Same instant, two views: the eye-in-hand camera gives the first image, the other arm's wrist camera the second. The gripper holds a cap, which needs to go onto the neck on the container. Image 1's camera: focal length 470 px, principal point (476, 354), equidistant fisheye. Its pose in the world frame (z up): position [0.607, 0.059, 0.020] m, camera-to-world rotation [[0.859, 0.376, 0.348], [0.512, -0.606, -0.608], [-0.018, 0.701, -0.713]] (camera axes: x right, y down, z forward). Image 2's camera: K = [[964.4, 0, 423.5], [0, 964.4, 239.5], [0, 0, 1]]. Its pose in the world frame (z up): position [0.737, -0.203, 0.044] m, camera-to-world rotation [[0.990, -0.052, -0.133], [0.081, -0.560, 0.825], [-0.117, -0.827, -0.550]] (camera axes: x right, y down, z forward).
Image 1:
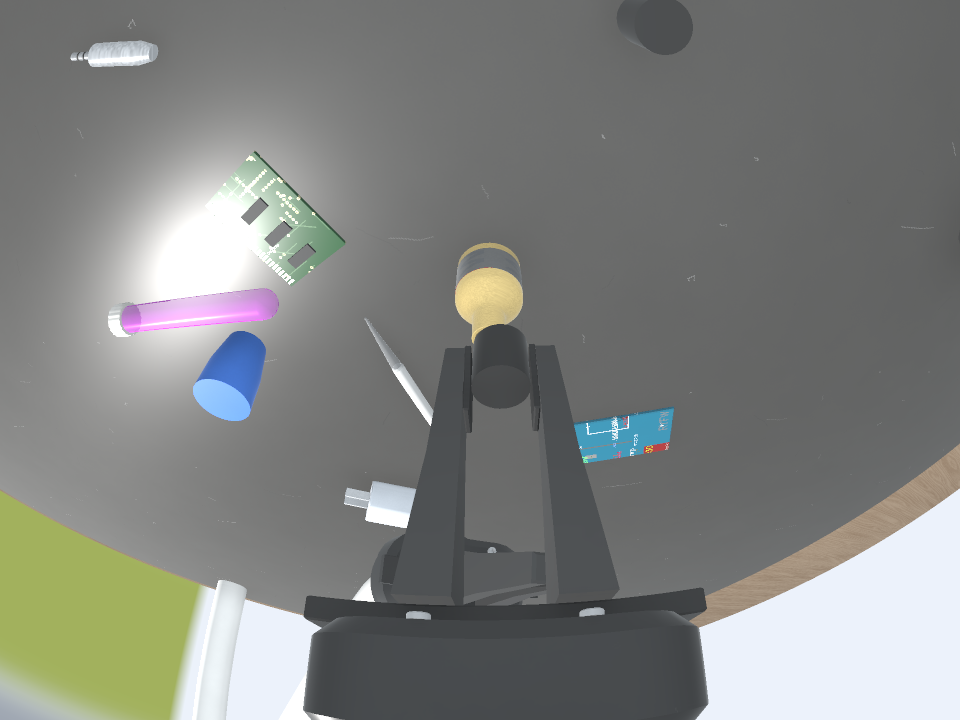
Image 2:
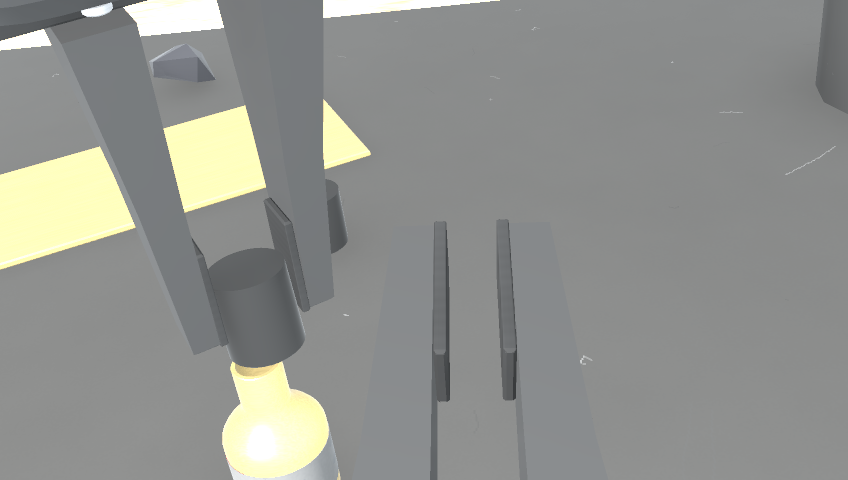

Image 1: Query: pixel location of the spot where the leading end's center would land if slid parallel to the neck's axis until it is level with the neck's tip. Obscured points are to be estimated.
(500, 338)
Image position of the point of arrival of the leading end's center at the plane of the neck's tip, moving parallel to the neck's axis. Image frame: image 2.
(270, 355)
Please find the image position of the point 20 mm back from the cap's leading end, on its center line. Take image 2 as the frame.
(245, 272)
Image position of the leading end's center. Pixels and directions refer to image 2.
(267, 344)
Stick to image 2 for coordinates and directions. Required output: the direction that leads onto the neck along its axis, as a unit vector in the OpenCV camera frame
[0.12, 0.83, 0.55]
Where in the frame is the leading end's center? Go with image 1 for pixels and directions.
(500, 345)
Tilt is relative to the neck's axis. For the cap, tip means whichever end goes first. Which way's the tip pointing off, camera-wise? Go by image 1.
Away from the camera.
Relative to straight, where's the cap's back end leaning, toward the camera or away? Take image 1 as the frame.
It's leaning toward the camera.
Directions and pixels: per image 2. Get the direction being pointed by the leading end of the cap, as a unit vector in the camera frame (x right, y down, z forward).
[0.17, 0.86, 0.48]
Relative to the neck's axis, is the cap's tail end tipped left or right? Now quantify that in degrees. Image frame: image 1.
0 degrees
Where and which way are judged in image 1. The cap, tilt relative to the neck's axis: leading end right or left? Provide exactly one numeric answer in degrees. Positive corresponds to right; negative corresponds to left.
0
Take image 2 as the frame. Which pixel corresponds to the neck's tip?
(255, 362)
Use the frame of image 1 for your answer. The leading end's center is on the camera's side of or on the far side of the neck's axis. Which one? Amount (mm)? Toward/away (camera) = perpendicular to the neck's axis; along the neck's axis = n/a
0 mm
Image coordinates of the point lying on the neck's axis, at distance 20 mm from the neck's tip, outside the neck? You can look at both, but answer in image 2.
(236, 294)
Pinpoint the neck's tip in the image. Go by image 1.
(489, 339)
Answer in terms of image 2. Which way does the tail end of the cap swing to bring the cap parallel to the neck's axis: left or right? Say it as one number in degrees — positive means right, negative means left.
1
